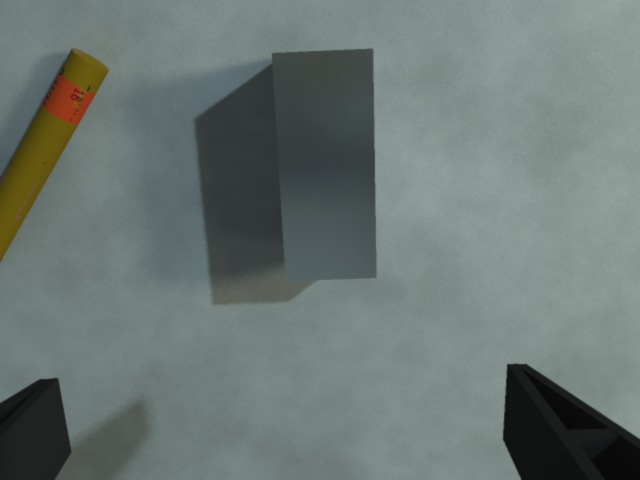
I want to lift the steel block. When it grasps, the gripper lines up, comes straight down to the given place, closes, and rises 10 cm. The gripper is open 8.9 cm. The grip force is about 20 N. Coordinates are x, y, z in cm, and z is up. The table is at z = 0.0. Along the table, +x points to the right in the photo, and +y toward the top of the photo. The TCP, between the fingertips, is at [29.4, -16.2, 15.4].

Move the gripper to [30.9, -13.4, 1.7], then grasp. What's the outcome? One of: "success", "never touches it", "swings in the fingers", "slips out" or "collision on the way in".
success
